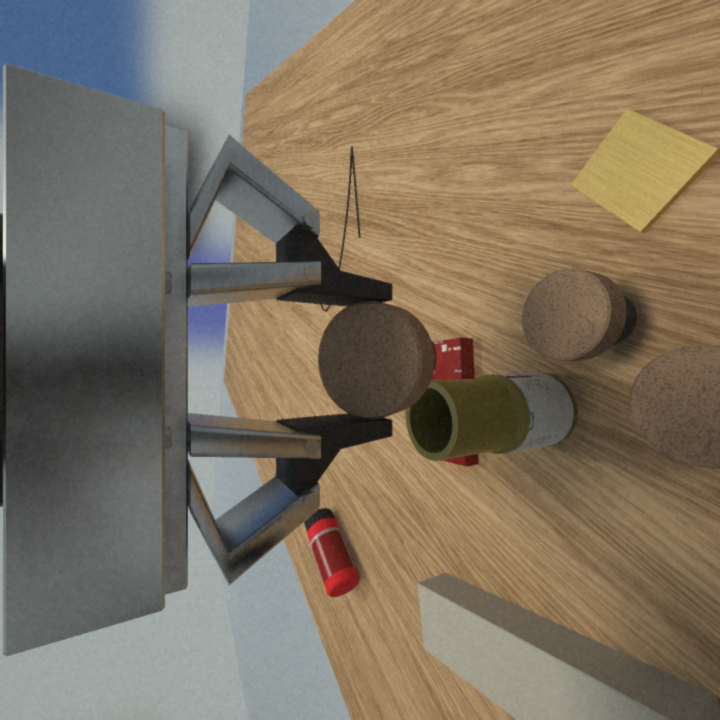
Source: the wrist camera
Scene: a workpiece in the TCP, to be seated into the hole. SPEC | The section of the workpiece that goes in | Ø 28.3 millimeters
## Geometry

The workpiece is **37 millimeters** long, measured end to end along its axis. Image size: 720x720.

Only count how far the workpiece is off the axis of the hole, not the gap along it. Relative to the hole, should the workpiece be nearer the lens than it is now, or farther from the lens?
Farther

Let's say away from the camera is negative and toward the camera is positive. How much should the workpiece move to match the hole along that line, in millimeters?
-7.7 mm

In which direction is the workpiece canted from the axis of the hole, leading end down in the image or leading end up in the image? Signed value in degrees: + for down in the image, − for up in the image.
-5

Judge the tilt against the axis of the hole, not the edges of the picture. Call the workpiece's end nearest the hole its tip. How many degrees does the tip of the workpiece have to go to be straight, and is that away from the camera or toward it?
31°, toward the camera

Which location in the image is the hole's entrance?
[429, 420]

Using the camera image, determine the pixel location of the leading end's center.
[407, 357]

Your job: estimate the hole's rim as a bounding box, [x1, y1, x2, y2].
[409, 387, 452, 453]

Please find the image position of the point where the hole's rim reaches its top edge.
[427, 387]

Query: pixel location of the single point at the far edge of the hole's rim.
[409, 419]

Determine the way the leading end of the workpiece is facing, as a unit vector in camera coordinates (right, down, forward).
[0.49, -0.03, 0.87]

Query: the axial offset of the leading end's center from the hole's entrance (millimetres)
16.2 mm

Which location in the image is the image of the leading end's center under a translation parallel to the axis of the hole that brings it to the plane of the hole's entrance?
[436, 357]

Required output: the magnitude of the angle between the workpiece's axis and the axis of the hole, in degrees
31°
